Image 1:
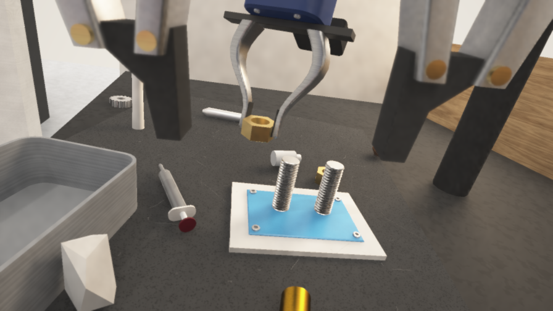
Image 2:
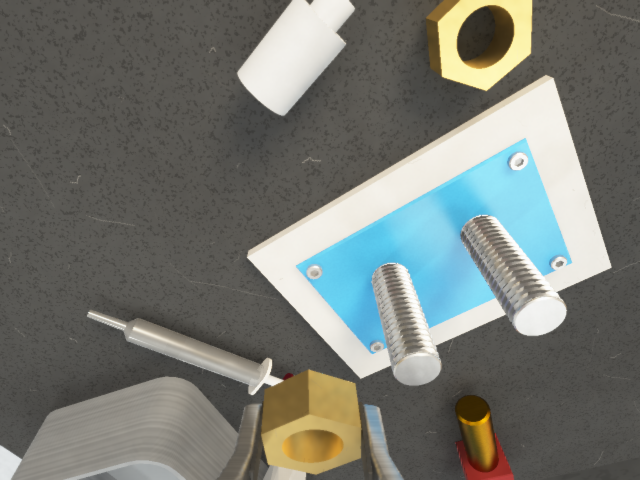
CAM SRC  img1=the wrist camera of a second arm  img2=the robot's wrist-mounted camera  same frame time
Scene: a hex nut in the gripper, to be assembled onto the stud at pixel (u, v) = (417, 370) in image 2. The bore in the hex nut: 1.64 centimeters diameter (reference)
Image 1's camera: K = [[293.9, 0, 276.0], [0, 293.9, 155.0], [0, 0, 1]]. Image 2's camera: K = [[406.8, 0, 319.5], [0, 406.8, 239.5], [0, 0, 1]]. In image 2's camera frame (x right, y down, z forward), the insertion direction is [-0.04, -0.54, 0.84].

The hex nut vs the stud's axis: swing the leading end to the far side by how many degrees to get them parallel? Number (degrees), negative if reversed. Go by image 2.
1
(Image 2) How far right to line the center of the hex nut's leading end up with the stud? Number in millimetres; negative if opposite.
33.4
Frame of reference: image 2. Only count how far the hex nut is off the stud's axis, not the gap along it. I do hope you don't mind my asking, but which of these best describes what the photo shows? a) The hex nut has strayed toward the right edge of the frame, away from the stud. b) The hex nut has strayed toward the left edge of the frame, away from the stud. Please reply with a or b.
b
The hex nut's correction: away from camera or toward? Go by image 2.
Away from the camera.
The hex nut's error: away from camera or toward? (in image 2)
Toward the camera.
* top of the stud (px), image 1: (290, 159)
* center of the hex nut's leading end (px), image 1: (258, 135)
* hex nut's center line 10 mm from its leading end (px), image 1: (259, 125)
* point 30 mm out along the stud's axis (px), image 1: (298, 126)
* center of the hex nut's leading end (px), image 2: (311, 401)
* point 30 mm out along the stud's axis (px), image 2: (446, 466)
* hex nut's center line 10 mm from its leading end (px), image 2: (312, 433)
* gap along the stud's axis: 10.1 mm
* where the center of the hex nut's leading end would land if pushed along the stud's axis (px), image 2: (310, 372)
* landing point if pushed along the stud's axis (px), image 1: (256, 146)
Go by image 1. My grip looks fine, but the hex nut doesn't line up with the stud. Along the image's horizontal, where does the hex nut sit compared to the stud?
To the left of it.
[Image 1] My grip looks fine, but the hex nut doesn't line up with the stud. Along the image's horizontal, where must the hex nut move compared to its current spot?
To the right of it.
